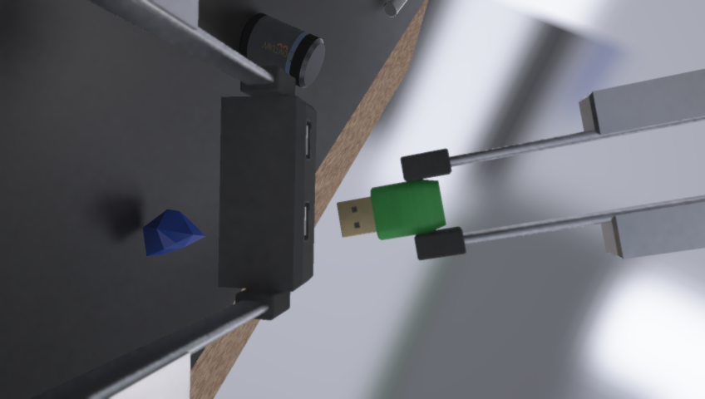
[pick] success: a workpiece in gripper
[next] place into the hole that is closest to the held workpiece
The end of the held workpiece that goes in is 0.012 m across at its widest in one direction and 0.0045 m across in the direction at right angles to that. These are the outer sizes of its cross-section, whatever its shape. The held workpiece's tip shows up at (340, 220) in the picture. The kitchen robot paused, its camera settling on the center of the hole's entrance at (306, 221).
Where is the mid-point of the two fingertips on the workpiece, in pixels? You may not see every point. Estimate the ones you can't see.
(410, 208)
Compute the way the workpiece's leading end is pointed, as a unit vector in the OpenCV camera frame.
[-0.97, 0.17, 0.18]
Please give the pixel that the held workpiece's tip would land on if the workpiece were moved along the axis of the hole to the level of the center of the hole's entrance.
(310, 219)
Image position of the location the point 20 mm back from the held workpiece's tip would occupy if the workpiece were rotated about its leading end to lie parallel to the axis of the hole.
(399, 222)
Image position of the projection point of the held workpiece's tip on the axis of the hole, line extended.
(337, 222)
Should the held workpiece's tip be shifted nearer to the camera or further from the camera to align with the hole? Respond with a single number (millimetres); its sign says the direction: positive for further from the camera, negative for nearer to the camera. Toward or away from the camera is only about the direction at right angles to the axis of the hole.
-5
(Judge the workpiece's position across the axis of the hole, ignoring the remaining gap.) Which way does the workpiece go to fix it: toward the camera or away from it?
Toward the camera, 5 mm.
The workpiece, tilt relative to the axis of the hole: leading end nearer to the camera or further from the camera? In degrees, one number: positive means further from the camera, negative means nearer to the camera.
1.1
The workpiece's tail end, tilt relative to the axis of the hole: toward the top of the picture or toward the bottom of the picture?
up
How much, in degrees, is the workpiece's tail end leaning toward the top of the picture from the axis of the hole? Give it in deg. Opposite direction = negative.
11.4
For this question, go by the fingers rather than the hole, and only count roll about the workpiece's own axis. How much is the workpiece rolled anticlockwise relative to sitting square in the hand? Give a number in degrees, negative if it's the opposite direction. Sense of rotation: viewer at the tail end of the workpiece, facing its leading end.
-2.4
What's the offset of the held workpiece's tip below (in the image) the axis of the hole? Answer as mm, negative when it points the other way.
-1
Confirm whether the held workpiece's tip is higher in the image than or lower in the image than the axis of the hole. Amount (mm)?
higher, 1 mm
